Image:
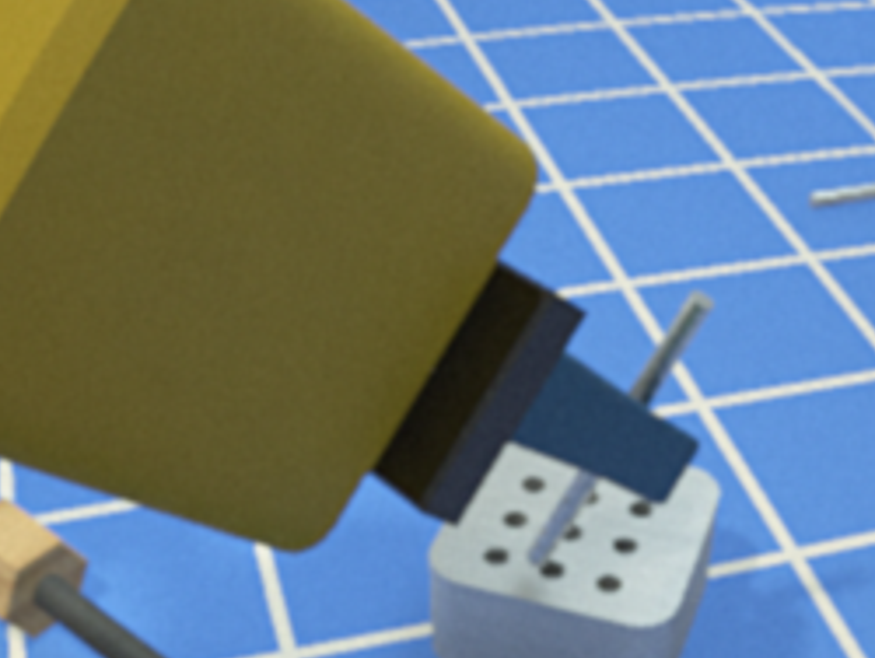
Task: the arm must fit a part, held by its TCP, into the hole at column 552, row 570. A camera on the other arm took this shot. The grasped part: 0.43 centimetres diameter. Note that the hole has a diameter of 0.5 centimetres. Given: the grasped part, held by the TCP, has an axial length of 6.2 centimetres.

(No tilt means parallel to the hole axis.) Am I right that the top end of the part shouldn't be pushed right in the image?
Yes
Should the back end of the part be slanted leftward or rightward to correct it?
It should be slanted leftward.
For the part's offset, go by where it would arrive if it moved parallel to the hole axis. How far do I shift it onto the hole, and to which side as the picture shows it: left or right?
3.6 mm to the right
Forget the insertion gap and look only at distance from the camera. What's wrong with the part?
Too close to the camera.
